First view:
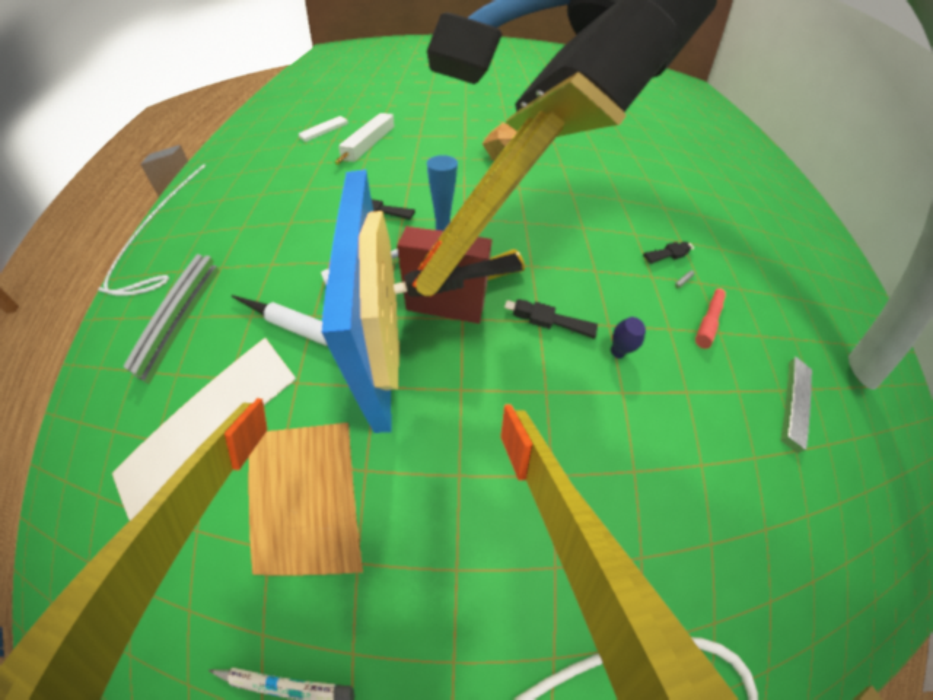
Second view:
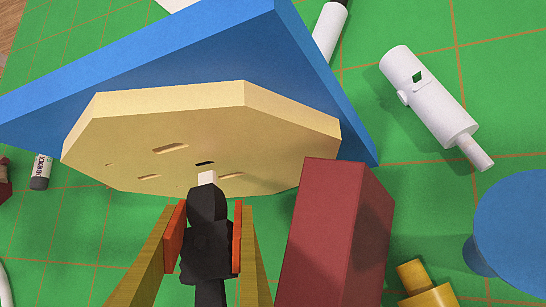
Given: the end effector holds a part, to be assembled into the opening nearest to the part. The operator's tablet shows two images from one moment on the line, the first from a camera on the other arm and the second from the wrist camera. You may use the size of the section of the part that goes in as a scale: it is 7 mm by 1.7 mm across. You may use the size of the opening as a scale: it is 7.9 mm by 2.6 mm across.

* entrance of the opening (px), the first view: (387, 292)
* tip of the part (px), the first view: (394, 288)
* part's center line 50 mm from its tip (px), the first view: (485, 268)
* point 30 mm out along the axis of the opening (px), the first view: (443, 288)
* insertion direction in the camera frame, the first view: [-1.00, 0.08, -0.06]
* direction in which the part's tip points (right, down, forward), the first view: [-0.97, 0.23, -0.04]
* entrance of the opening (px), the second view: (203, 163)
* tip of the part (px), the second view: (206, 172)
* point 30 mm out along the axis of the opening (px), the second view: (202, 249)
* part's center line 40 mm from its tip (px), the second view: (210, 293)
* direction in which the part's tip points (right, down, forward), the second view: [-0.13, -0.87, 0.47]
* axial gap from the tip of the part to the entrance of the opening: 3.9 mm
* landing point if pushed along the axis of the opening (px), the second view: (206, 162)
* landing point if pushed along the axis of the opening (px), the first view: (387, 289)
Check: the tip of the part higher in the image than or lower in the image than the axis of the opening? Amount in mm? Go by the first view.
higher, 1.5 mm
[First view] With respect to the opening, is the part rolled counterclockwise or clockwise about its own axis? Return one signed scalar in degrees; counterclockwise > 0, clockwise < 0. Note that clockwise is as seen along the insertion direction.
-10
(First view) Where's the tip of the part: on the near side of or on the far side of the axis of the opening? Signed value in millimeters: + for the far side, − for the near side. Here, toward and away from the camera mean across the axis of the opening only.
0.5
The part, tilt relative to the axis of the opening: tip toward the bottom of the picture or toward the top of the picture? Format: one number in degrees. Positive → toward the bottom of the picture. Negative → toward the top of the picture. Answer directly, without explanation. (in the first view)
9
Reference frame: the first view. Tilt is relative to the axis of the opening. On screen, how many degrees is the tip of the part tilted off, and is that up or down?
9°, down
